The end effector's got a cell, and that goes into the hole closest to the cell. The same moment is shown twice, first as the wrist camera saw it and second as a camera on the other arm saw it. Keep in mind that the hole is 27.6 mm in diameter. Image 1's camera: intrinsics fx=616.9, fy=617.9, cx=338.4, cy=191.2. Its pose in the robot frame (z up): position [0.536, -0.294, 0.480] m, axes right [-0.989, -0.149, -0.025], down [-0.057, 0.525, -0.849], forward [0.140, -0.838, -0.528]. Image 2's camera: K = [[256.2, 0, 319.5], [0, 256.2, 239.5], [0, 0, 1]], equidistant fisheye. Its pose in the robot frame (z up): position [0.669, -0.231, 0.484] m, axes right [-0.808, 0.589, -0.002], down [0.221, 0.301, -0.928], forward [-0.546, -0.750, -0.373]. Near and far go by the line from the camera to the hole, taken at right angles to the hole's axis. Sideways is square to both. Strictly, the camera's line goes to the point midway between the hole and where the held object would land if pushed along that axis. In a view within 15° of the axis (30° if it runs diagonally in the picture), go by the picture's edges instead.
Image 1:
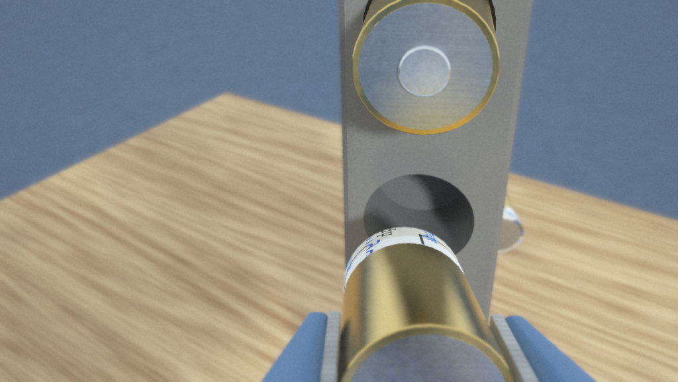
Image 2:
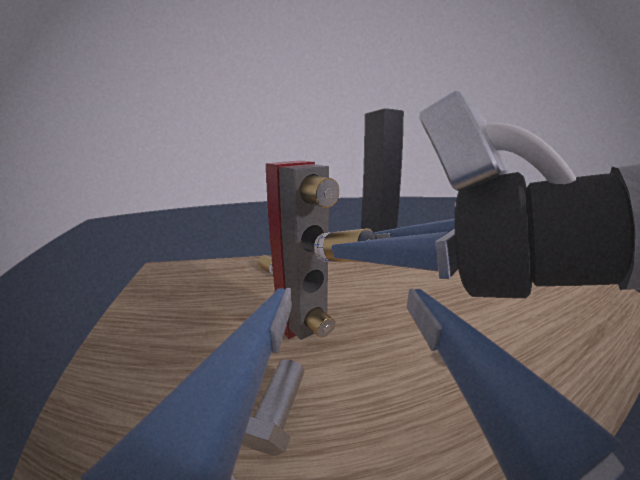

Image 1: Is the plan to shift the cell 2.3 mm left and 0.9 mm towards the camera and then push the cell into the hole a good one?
Not yet. That move goes the wrong way. Swing the cell's tail end 6° left and 20° away from the camera, pivoting on its leading end. Move the cell 2.3 mm right and 0.9 mm towards the camera. Then guide it straight in.
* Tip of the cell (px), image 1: x=402, y=283
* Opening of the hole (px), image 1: x=418, y=221
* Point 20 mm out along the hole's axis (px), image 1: x=414, y=272
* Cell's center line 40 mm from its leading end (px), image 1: x=420, y=375
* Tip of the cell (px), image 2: x=325, y=247
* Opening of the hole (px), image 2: x=312, y=238
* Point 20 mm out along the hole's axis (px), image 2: x=325, y=244
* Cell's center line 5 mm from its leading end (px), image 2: x=328, y=247
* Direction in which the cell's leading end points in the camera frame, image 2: [-0.64, 0.05, 0.76]
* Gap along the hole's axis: 23.0 mm
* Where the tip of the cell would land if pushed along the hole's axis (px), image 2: x=310, y=239
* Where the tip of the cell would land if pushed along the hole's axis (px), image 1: x=408, y=224
